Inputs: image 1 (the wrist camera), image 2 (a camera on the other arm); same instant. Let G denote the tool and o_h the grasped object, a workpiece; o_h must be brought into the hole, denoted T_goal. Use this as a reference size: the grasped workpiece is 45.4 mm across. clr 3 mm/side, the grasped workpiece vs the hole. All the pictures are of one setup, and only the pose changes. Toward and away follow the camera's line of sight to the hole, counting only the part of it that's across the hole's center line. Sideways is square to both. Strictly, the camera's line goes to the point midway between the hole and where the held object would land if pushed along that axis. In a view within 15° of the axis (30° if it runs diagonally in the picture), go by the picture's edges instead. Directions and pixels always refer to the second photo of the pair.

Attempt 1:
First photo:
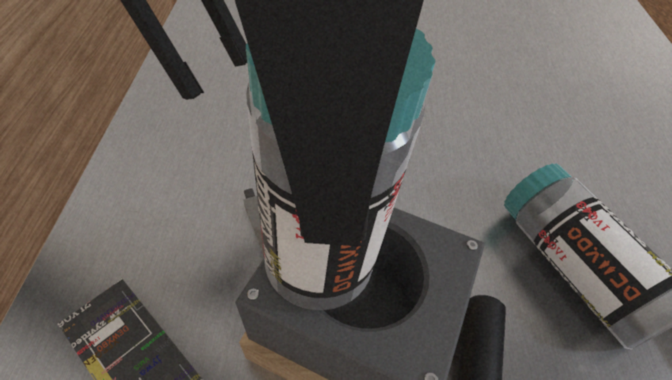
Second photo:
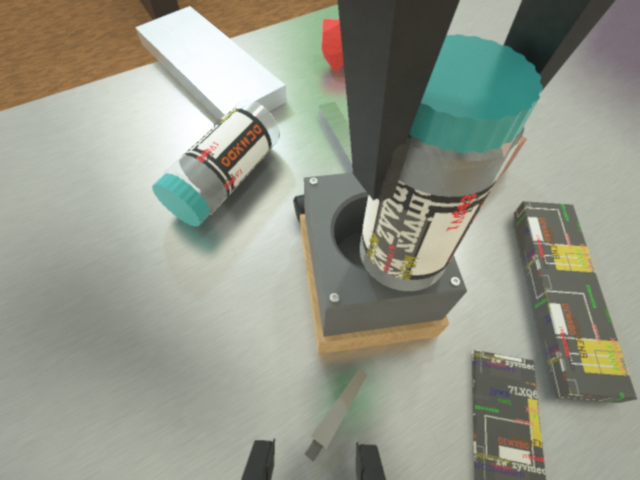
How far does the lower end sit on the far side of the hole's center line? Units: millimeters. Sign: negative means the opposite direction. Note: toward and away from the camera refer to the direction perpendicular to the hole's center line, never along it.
-12.7
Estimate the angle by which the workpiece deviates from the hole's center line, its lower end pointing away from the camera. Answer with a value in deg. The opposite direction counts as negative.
-2.3
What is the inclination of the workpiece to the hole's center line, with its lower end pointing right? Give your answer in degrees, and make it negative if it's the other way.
+1.3
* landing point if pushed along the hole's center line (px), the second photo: (400, 257)
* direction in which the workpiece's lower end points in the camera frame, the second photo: [-0.01, 0.55, 0.84]

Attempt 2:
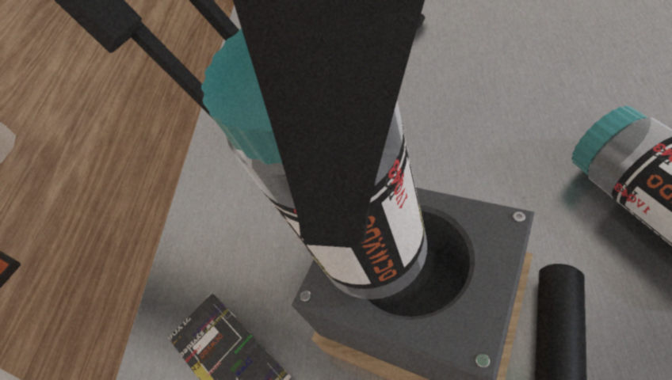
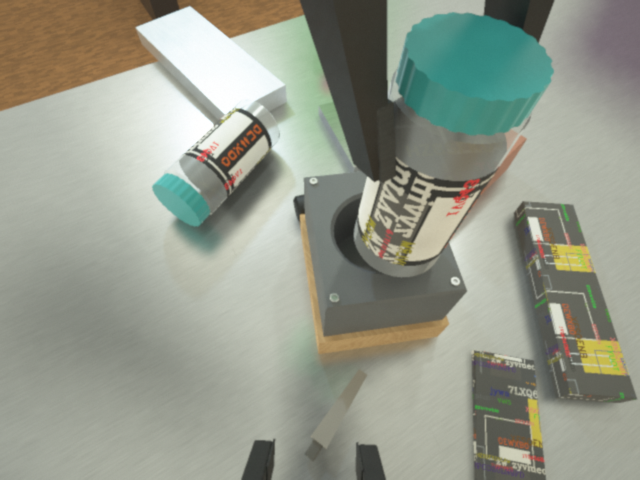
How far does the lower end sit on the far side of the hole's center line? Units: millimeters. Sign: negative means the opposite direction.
-9.1
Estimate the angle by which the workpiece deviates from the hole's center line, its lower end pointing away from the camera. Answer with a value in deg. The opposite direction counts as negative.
-1.6
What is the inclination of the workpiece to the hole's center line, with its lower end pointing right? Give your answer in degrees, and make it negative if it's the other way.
-2.1
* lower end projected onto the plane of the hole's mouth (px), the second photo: (393, 248)
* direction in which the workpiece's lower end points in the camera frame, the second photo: [-0.06, 0.52, 0.85]

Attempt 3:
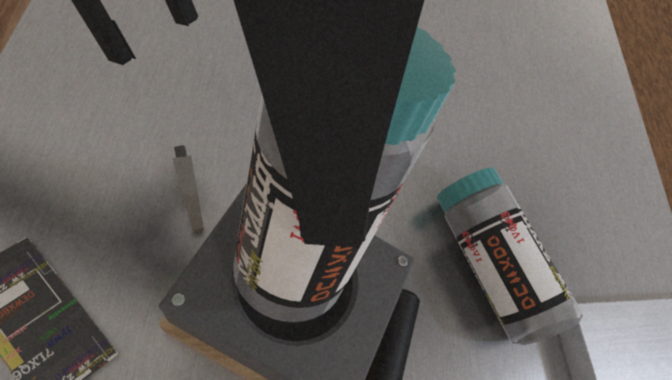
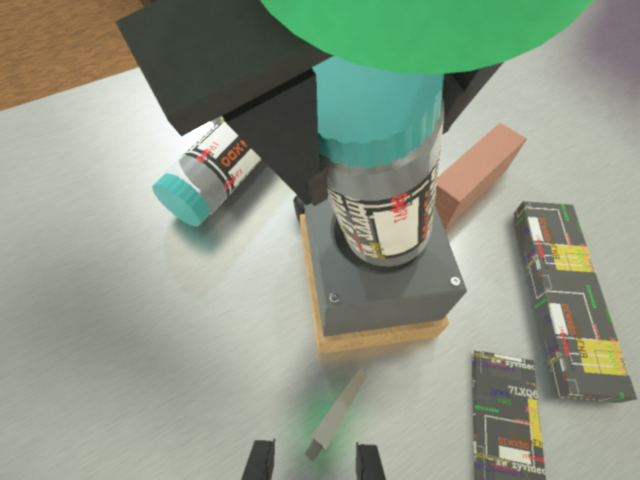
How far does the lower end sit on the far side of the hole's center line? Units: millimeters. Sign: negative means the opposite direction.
-3.2
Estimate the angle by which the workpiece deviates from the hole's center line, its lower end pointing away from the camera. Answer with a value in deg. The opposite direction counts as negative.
+12.2
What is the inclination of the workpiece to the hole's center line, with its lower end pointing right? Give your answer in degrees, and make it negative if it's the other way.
+10.2
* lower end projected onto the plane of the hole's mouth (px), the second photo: (384, 236)
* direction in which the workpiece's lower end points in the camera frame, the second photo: [0.22, 0.37, 0.90]

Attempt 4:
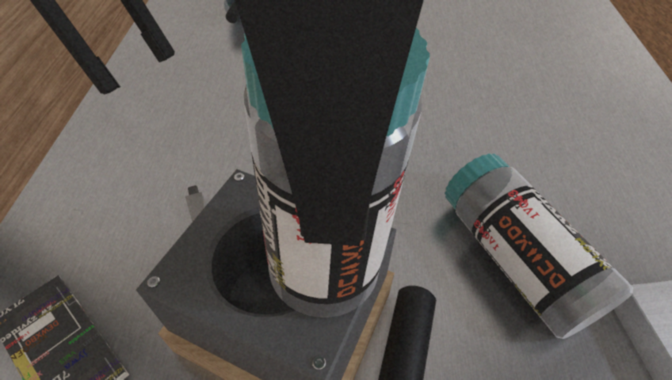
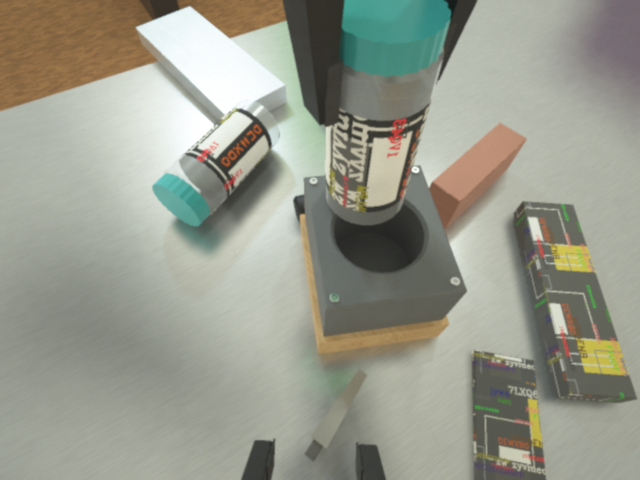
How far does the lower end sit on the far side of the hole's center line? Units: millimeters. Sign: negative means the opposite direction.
+20.4
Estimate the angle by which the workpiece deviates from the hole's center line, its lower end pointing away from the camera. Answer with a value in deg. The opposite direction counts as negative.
-1.3
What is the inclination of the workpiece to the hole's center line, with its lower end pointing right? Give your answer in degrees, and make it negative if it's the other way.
+1.8
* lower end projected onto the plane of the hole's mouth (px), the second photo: (363, 197)
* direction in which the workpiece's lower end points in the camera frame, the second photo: [0.01, 0.54, 0.84]

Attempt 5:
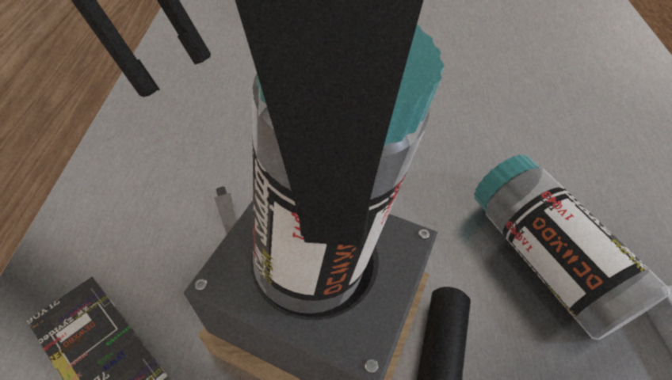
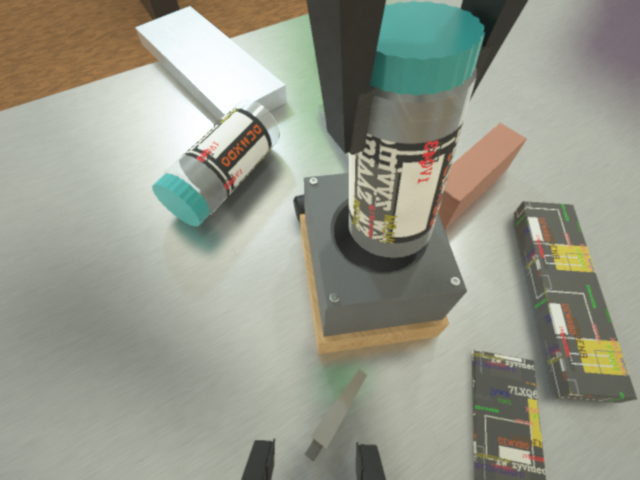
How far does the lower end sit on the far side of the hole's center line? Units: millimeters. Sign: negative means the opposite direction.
+1.9
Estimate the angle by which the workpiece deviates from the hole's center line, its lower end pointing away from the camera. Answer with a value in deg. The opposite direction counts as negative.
-5.4
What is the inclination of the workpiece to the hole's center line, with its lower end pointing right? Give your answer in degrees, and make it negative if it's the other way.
+6.0
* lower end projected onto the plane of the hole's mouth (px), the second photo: (388, 229)
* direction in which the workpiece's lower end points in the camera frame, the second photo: [0.06, 0.61, 0.79]

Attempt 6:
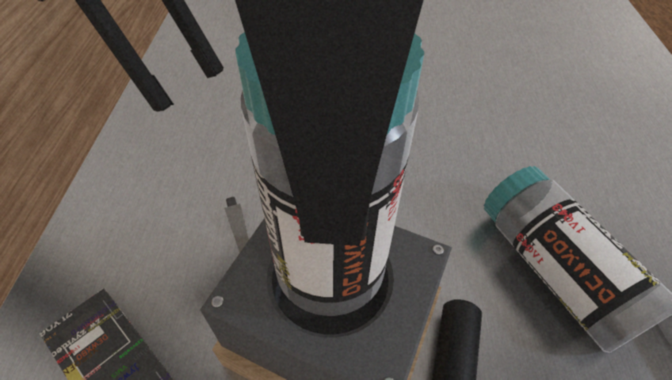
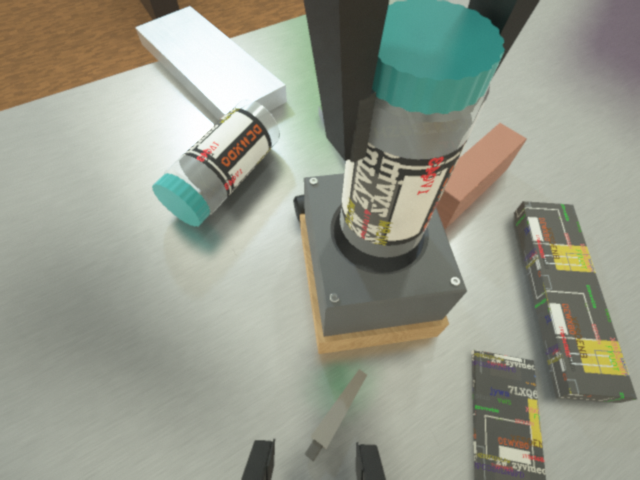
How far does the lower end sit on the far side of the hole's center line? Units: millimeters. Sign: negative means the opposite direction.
0.0
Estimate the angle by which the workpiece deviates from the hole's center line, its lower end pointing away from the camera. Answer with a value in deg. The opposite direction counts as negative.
0.0
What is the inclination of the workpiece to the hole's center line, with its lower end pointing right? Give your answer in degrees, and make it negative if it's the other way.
0.0
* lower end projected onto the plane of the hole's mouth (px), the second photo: (379, 230)
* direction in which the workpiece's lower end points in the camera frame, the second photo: [-0.01, 0.51, 0.86]
